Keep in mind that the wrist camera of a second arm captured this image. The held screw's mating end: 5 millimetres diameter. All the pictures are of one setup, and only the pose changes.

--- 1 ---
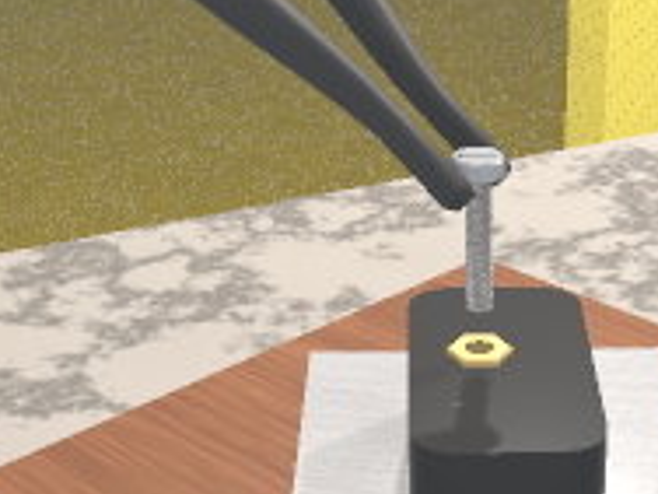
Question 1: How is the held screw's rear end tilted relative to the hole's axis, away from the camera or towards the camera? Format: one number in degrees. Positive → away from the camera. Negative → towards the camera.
0

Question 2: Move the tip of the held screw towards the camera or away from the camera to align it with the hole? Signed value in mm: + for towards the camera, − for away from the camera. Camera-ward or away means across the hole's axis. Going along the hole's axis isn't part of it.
0.1

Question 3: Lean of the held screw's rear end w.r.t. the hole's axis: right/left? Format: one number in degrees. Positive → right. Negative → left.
-1
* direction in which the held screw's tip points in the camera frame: [0.00, 0.85, 0.52]
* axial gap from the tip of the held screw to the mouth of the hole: 8.1 mm

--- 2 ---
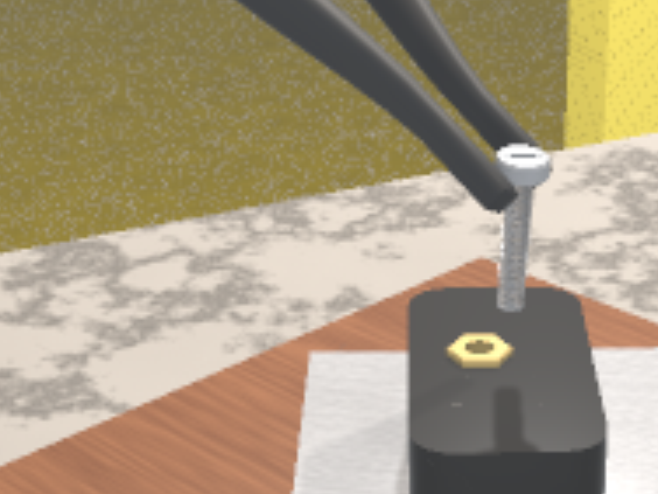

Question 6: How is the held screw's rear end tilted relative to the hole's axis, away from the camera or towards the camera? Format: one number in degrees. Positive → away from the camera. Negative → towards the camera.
-4

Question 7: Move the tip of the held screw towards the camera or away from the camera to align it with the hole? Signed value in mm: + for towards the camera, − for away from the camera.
-2.7

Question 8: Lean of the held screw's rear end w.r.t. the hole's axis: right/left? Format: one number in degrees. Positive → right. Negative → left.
4
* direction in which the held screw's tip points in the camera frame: [-0.08, 0.81, 0.58]
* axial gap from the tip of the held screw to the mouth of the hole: 9.9 mm

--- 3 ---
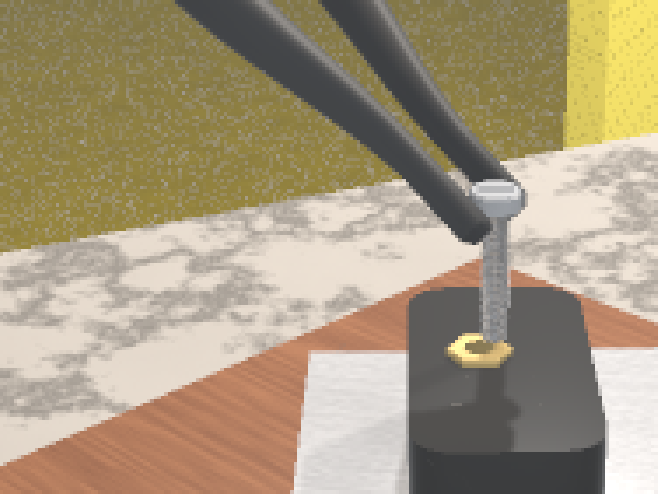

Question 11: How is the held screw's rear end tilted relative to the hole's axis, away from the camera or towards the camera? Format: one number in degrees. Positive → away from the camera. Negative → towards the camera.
0

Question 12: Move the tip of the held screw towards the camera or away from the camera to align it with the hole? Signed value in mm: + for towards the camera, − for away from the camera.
1.6

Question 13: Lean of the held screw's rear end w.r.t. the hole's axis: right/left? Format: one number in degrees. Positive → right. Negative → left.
0
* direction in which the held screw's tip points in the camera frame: [-0.01, 0.85, 0.52]
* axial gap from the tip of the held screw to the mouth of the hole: 1.3 mm

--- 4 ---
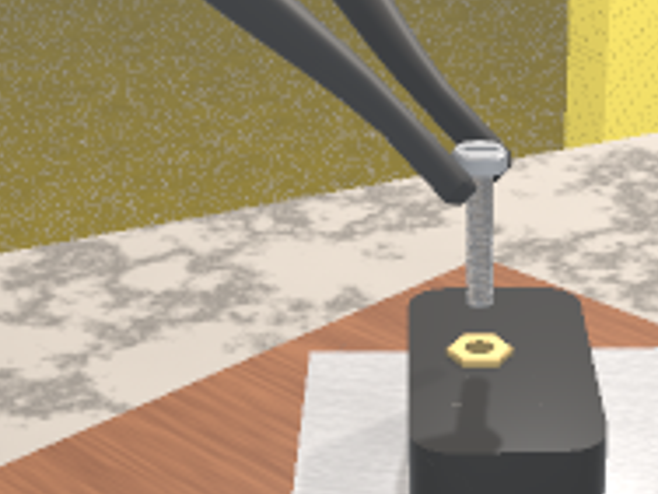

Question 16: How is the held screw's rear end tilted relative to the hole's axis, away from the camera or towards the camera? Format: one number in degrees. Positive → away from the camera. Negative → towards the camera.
0

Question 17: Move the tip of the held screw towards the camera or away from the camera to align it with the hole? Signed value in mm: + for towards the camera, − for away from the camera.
0.0

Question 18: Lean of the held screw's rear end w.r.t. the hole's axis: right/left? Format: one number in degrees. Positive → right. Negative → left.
0
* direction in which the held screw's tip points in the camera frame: [-0.01, 0.85, 0.52]
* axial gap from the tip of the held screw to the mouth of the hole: 9.1 mm

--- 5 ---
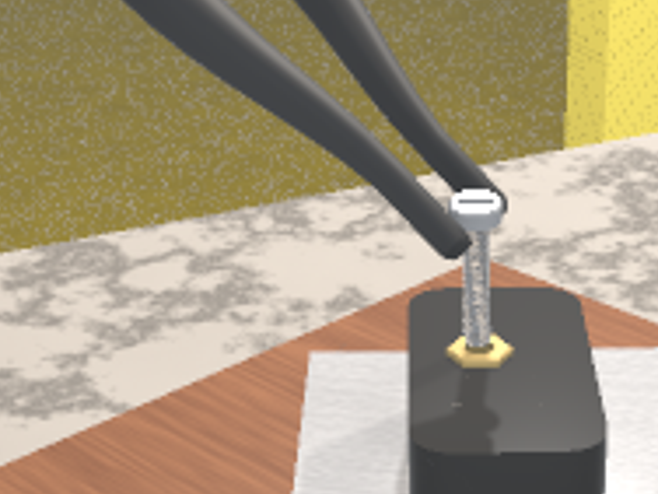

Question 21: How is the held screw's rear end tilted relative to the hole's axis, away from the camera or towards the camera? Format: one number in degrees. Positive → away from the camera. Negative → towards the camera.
-7

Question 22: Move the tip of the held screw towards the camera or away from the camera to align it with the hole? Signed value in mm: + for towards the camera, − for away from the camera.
1.3

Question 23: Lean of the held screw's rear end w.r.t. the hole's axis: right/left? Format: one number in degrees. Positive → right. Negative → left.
-1
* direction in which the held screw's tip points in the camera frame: [0.00, 0.78, 0.62]
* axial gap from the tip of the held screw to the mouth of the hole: 0.7 mm

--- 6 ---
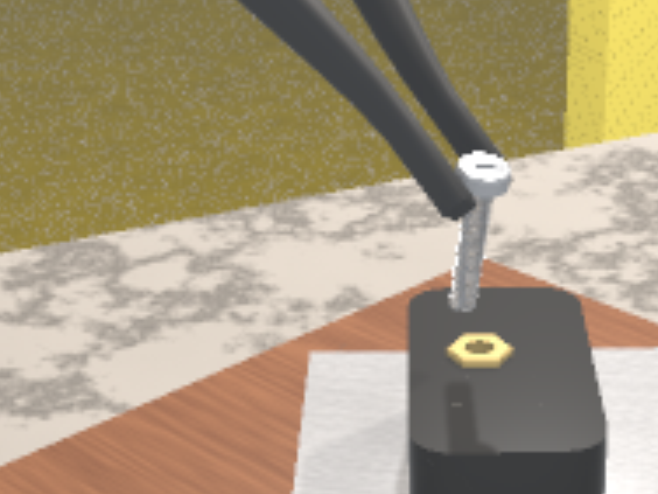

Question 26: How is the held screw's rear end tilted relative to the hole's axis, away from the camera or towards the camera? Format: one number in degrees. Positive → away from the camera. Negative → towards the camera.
-11

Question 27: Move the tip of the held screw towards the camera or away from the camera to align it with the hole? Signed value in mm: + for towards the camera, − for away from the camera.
-1.1

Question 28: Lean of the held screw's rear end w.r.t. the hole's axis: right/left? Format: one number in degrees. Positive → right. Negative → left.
8
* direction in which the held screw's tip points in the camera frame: [-0.16, 0.74, 0.66]
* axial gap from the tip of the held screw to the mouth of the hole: 9.2 mm

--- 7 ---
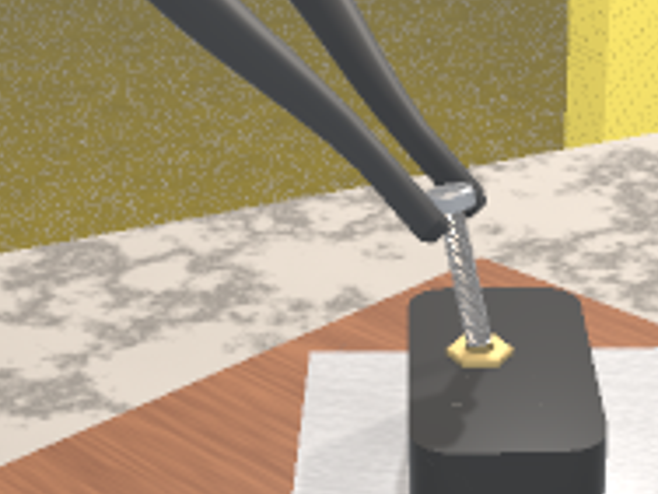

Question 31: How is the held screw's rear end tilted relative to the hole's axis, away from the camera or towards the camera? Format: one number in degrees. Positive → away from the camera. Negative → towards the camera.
8

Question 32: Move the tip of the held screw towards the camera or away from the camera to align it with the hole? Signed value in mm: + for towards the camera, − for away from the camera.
0.1

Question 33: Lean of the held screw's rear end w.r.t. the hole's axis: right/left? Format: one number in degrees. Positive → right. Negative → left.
-12
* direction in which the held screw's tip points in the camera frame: [0.19, 0.90, 0.39]
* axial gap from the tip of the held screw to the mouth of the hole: 1.0 mm
